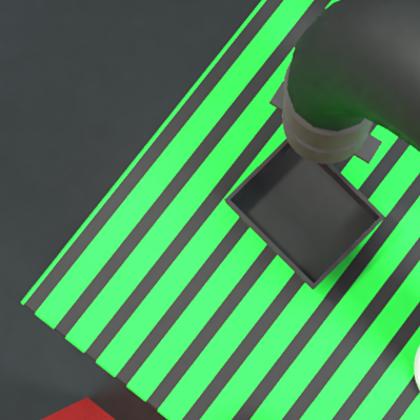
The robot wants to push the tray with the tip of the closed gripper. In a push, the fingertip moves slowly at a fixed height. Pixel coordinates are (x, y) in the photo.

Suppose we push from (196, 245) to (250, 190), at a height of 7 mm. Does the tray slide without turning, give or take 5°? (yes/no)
no
